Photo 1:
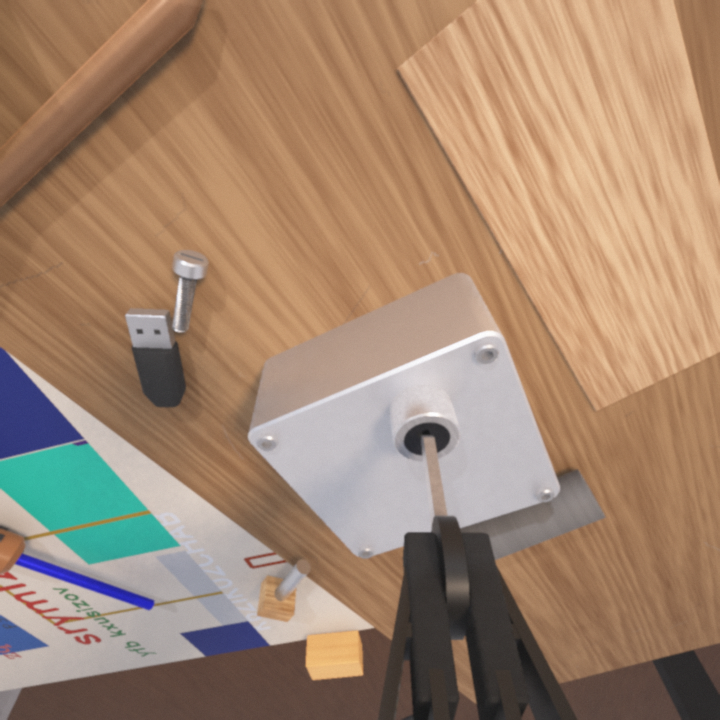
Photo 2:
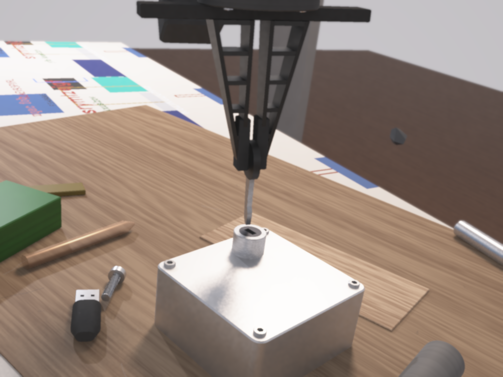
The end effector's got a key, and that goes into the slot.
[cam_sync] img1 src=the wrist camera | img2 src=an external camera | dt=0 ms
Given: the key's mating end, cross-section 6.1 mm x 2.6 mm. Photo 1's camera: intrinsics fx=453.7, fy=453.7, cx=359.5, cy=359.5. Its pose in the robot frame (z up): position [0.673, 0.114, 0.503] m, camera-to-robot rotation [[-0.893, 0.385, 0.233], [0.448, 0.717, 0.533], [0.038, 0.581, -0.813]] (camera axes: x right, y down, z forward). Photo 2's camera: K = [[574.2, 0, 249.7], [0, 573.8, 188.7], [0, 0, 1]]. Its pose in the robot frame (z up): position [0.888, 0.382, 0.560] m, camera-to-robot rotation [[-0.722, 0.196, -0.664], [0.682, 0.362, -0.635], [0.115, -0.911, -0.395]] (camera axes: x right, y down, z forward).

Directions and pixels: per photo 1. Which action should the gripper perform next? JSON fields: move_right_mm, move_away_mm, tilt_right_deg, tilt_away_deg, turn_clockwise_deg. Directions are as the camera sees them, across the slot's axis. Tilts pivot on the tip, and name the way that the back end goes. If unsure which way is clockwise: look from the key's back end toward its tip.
{"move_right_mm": 0.0, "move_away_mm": 3.4, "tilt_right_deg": 3, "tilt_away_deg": 3, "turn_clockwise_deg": -26}
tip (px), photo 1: (426, 438)
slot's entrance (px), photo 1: (427, 439)
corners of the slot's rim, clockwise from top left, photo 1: (416, 433), (427, 429), (437, 445), (426, 449)
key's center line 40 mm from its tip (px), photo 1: (450, 596)
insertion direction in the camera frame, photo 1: [-0.04, -0.58, 0.81]
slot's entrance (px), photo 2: (250, 231)
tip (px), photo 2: (247, 224)
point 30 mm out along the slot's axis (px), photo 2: (257, 179)
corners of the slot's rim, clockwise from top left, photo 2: (243, 229), (248, 228), (256, 233), (252, 234)
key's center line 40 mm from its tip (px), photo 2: (251, 152)
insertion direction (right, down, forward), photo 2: [-0.12, 0.91, 0.39]
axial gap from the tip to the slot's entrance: 3 mm
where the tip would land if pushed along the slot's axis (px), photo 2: (247, 228)
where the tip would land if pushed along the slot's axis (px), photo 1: (424, 430)
